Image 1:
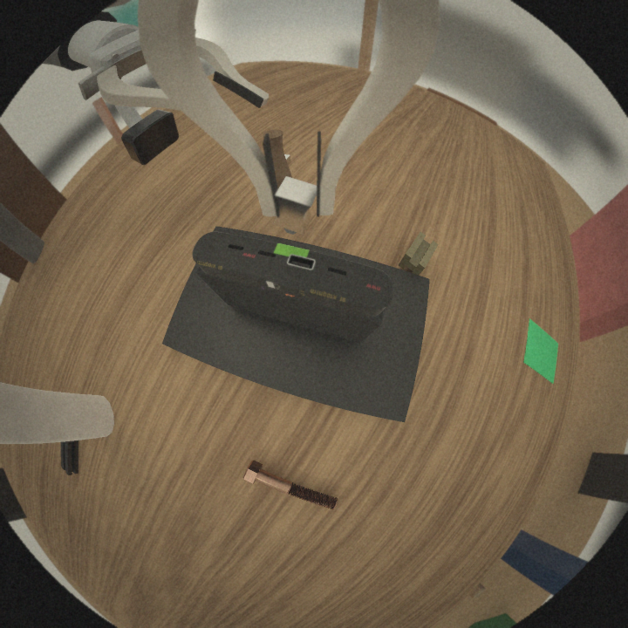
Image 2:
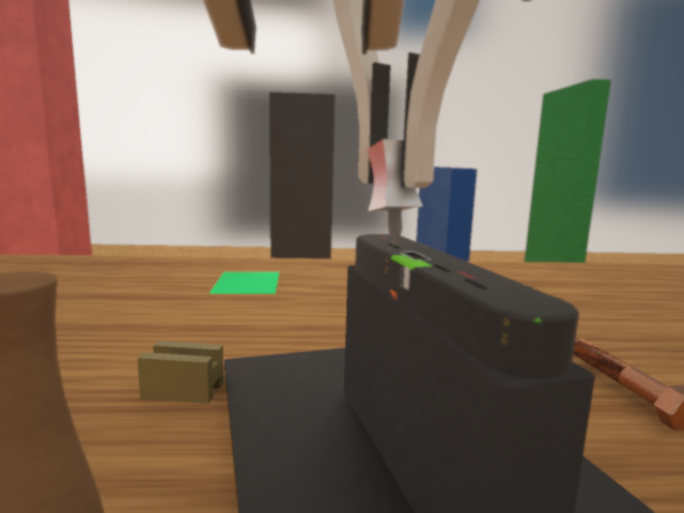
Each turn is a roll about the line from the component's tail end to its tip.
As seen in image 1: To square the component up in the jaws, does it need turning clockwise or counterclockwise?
Counterclockwise

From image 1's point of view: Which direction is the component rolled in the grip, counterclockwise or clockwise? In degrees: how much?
Clockwise, 17°

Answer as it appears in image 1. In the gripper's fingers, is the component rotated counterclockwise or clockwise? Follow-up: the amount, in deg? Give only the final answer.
Clockwise, 17°

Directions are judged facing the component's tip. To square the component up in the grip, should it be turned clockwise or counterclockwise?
Clockwise
